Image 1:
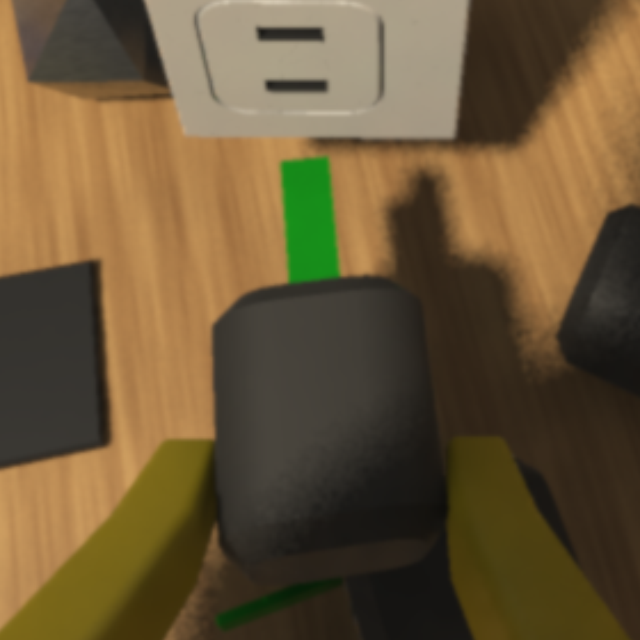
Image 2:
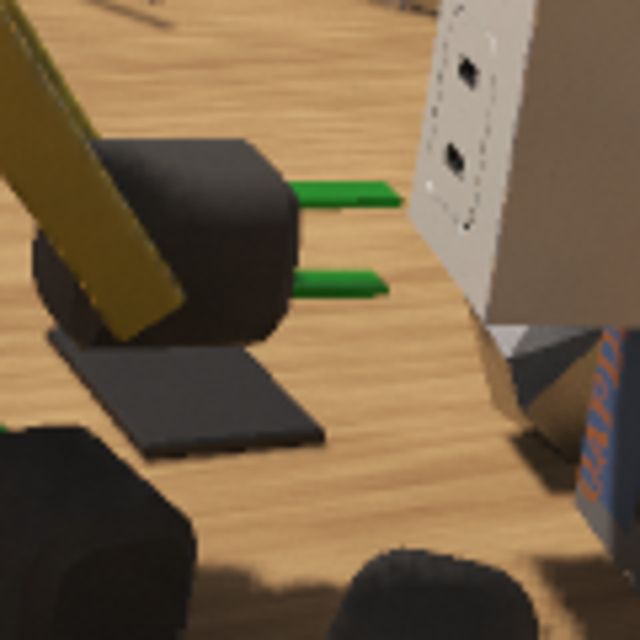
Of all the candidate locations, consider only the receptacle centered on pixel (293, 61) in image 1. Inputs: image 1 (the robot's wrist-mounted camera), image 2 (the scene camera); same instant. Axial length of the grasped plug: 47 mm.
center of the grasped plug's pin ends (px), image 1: (307, 180)
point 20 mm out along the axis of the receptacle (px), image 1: (283, 210)
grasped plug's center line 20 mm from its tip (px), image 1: (319, 327)
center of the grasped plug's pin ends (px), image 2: (389, 239)
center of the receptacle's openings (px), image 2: (461, 116)
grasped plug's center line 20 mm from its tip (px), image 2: (253, 240)
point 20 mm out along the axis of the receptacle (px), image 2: (321, 109)
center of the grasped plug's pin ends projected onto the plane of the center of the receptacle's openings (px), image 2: (444, 241)
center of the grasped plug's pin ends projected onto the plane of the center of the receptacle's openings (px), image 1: (310, 126)
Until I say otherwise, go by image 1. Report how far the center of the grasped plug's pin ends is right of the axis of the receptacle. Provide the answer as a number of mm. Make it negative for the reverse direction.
3
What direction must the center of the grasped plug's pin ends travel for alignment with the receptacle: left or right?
left
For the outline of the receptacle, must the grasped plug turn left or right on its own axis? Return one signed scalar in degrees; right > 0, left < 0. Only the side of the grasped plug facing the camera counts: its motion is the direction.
0
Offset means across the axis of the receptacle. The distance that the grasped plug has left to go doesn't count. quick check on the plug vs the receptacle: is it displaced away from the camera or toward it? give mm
away from the camera, 18 mm
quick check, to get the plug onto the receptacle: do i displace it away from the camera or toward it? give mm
toward the camera, 18 mm
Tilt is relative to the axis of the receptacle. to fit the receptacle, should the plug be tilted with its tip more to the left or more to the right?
right
